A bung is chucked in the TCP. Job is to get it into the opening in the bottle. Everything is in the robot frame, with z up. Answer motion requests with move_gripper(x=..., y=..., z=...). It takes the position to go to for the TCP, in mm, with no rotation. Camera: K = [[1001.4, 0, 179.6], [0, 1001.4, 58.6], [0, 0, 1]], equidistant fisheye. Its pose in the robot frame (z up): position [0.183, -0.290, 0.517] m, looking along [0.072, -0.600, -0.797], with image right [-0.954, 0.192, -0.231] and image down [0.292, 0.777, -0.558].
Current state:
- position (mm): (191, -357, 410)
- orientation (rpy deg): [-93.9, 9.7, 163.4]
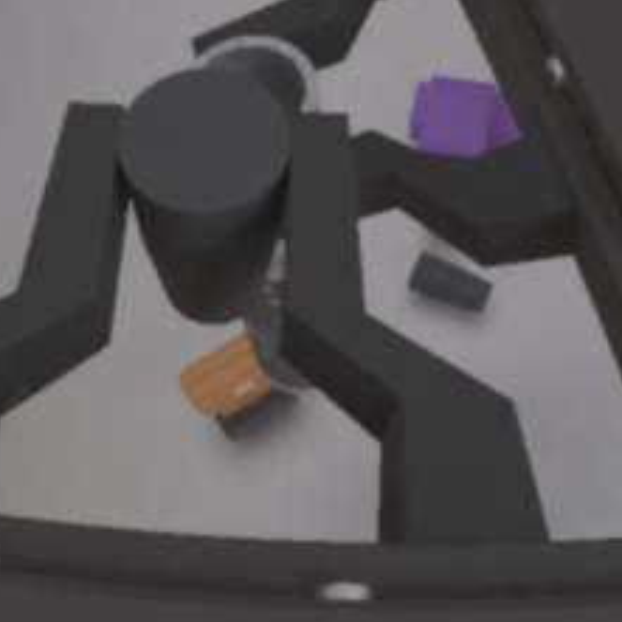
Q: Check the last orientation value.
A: [-93.9, 9.7, 163.4]

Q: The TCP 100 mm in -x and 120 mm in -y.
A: move_gripper(x=91, y=-477, z=410)

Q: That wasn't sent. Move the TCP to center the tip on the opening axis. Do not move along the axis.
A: move_gripper(x=178, y=-390, z=409)
